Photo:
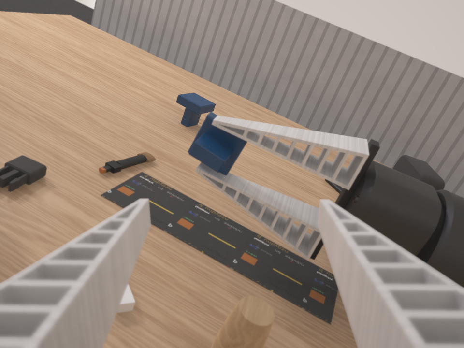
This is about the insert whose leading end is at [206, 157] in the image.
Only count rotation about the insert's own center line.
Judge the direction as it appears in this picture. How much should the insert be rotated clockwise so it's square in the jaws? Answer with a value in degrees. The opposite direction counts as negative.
-8.8

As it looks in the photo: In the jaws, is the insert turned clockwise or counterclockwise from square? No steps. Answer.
Clockwise

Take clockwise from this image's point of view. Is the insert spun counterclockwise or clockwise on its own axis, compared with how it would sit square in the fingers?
Clockwise
